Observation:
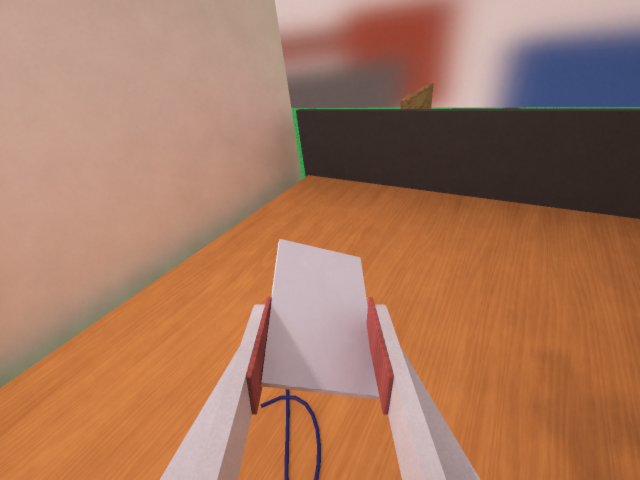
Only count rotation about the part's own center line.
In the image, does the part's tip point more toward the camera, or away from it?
Away
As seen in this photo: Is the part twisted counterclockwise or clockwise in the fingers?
Clockwise
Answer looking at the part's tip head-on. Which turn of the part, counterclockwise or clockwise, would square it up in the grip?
Clockwise
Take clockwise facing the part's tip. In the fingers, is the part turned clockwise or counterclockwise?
Counterclockwise
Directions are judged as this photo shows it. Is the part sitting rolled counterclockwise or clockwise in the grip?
Clockwise
